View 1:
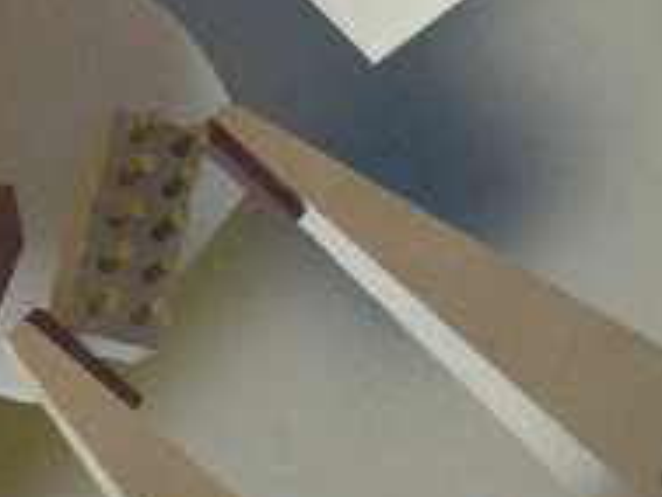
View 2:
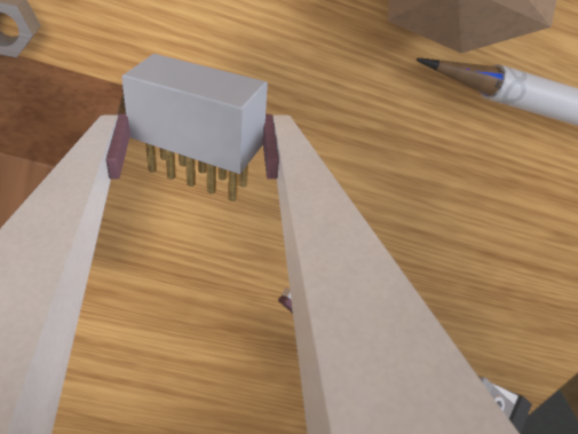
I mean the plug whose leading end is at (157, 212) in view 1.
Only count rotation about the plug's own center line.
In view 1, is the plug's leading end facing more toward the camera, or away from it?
Toward
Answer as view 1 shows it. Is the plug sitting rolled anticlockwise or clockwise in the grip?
Anticlockwise
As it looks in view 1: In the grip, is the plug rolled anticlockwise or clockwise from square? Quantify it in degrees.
Anticlockwise, 28°
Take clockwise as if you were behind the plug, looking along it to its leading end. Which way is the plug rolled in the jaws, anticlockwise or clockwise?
Clockwise
